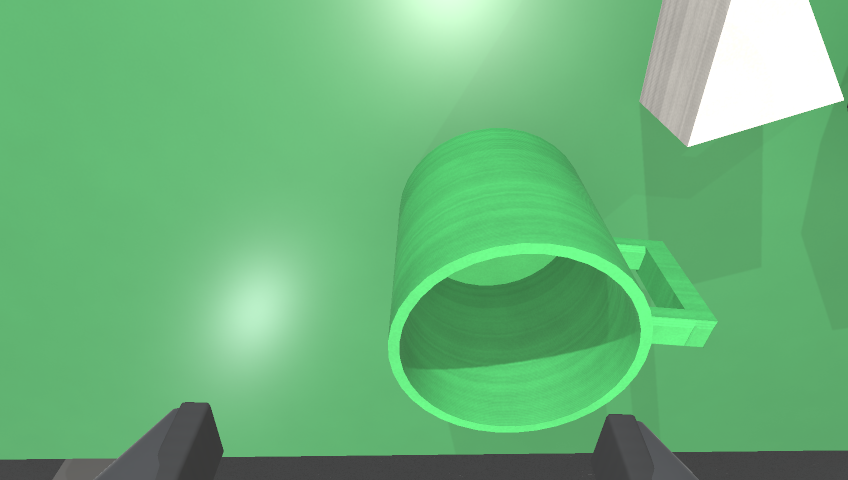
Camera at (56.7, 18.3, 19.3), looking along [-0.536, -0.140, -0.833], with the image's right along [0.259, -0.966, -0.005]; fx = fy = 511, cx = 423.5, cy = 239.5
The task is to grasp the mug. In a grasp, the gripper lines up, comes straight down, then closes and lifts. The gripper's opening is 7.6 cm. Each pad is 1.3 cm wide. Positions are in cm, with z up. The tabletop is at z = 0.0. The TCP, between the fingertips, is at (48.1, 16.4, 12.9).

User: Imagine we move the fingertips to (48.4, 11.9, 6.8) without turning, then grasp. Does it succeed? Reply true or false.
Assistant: false

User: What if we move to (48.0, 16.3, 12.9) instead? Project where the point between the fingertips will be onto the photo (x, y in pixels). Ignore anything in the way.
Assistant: (411, 433)

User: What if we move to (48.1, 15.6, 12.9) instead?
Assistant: (443, 438)

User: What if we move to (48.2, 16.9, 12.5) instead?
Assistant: (385, 405)

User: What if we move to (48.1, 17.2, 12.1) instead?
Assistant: (371, 391)

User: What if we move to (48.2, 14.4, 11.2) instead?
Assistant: (494, 380)

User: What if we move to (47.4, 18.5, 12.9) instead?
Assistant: (294, 435)

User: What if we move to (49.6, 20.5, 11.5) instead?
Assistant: (223, 288)
